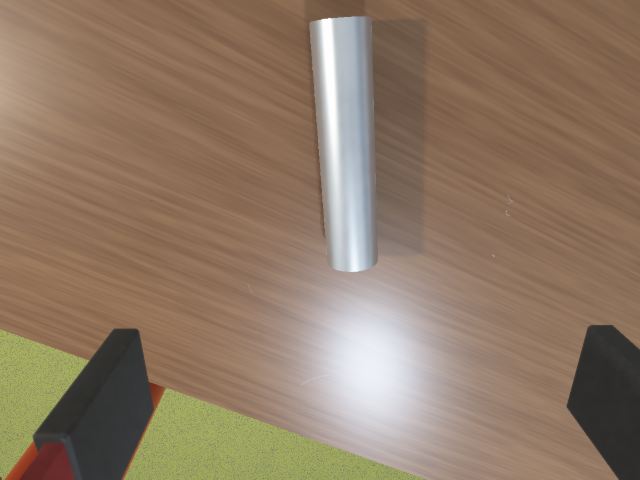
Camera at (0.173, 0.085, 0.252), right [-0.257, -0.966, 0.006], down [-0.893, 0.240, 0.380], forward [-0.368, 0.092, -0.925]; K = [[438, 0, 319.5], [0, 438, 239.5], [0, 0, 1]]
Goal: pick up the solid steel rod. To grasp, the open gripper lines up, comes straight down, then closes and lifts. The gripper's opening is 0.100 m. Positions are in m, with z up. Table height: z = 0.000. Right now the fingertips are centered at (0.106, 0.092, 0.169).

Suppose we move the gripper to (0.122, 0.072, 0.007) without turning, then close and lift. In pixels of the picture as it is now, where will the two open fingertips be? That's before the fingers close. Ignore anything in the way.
(273, 149) and (452, 148)

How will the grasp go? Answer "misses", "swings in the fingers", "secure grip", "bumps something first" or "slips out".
secure grip

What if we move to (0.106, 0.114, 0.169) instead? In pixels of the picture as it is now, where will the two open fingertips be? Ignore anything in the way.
(64, 391) and (483, 388)

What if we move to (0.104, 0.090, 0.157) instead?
(175, 344) and (559, 341)
